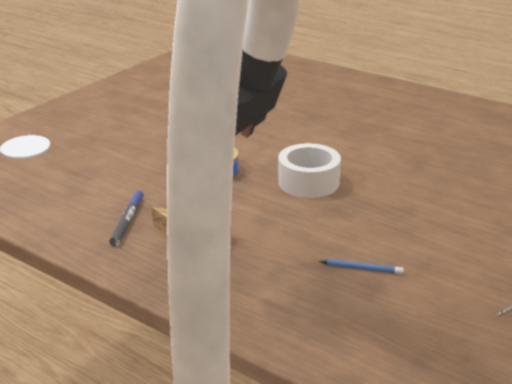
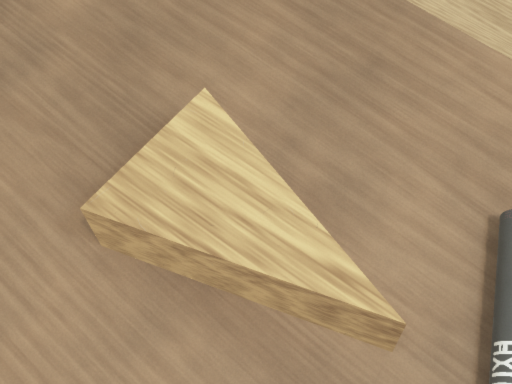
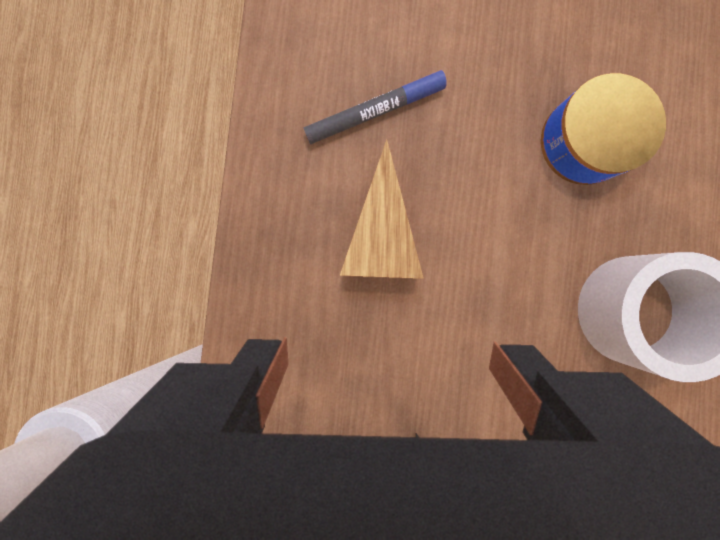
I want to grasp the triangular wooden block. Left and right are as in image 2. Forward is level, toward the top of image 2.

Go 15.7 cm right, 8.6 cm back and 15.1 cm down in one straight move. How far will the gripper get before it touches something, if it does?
All the way
